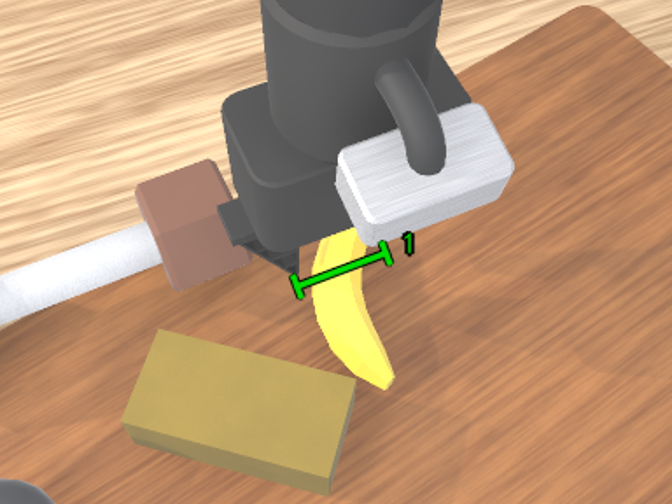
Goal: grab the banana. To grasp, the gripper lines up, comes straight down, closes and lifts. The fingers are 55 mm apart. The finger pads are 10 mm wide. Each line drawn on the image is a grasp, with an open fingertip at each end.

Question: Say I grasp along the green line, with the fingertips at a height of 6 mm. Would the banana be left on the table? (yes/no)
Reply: no
